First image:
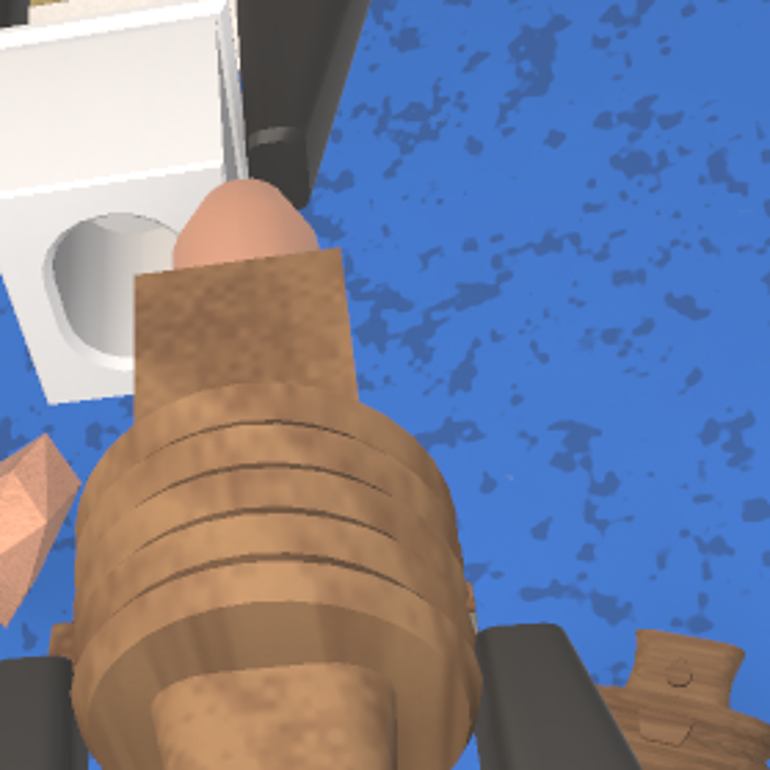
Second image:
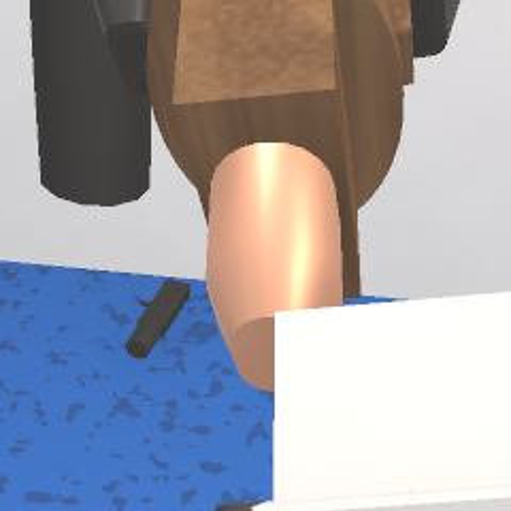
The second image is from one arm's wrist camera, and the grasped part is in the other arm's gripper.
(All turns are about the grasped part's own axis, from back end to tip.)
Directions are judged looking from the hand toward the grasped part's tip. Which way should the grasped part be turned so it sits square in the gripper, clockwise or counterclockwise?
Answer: clockwise
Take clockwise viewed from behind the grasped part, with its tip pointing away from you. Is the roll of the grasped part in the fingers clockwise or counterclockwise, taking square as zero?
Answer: counterclockwise
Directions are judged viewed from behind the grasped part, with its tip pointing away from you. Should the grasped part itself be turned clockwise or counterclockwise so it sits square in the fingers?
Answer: clockwise
